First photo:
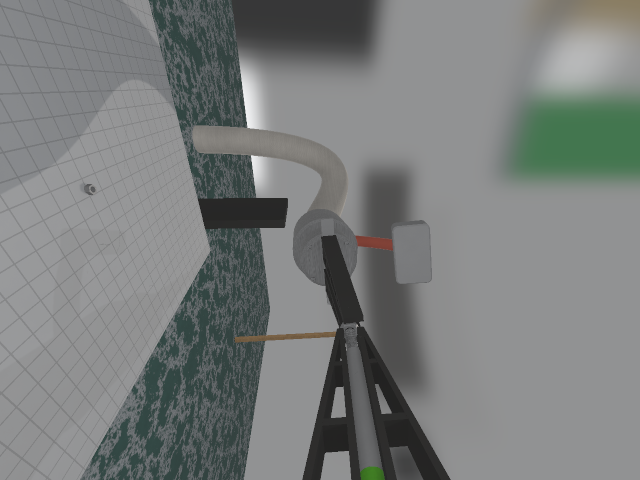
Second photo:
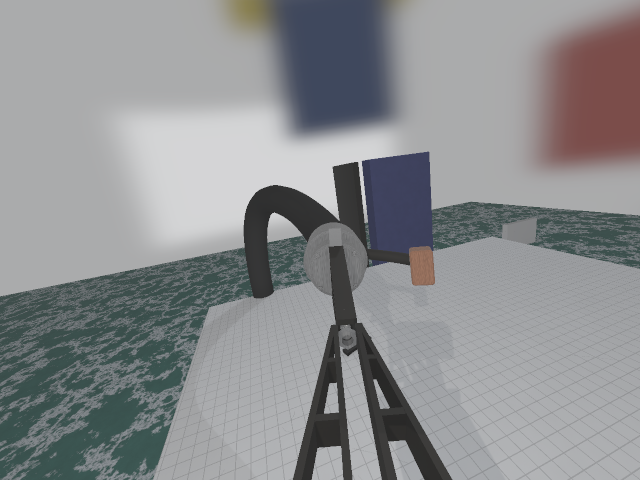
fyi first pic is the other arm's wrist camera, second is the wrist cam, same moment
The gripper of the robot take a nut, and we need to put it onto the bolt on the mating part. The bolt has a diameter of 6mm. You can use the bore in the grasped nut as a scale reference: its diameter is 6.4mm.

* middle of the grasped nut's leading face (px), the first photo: (349, 332)
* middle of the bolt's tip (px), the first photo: (350, 332)
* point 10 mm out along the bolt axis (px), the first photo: (348, 322)
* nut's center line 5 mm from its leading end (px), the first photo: (349, 327)
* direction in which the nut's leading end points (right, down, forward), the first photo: [0.03, 0.27, -0.96]
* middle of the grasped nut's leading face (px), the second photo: (346, 335)
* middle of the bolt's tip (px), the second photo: (346, 335)
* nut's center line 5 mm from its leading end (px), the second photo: (347, 340)
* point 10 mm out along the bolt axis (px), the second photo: (348, 345)
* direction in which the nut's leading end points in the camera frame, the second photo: [-0.04, -0.19, 0.98]
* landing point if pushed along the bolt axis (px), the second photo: (346, 335)
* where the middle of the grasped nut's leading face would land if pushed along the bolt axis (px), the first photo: (350, 332)

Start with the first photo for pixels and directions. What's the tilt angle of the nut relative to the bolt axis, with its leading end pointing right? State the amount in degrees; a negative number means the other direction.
0

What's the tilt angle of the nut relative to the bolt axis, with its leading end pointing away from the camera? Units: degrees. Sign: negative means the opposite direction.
0

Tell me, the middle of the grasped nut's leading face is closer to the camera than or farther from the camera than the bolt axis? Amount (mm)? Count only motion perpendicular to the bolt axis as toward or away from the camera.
0.0 mm
